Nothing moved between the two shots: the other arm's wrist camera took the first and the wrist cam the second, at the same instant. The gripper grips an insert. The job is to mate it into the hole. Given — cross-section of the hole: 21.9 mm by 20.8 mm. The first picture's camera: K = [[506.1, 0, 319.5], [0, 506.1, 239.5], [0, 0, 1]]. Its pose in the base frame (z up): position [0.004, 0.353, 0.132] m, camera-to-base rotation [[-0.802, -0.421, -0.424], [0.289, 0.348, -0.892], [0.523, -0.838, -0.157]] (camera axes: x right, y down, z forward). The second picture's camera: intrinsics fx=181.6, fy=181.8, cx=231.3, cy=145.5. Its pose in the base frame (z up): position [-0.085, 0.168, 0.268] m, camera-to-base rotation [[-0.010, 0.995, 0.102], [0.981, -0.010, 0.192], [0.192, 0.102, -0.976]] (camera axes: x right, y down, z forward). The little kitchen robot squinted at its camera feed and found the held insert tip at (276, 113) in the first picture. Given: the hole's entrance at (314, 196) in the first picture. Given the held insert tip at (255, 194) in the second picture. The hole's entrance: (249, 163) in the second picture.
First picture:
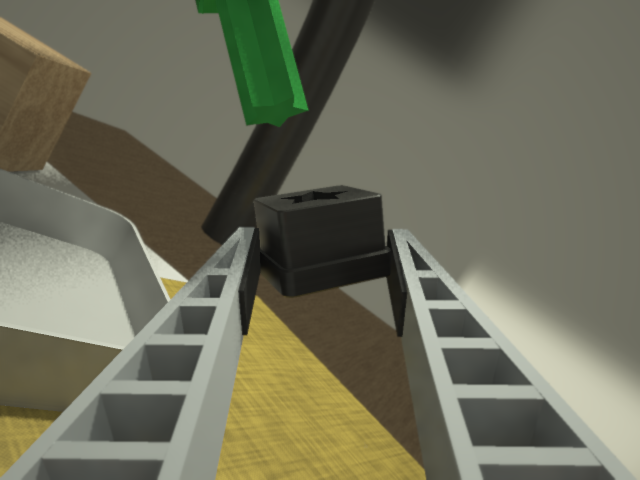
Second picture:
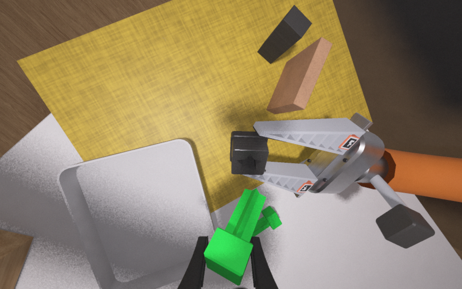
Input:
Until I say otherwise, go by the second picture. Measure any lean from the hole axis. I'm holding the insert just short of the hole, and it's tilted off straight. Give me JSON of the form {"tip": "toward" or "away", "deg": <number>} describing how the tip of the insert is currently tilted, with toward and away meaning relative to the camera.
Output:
{"tip": "away", "deg": 4.1}
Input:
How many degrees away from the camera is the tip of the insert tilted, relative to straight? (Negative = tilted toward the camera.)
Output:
4.1°
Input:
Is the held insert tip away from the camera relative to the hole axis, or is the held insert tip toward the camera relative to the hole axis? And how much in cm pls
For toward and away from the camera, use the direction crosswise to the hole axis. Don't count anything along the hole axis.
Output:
1.0 cm away
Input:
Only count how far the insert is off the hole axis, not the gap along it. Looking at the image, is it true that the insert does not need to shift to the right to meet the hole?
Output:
Yes
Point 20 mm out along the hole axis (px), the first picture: (307, 128)
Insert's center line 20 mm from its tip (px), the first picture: (259, 48)
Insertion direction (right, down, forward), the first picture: [0.10, 0.97, 0.24]
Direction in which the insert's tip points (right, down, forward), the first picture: [0.25, 0.95, -0.17]
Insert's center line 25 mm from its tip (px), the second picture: (243, 222)
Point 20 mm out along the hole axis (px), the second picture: (250, 182)
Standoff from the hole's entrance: 2.5 cm
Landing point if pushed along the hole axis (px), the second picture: (252, 171)
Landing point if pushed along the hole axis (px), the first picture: (286, 203)
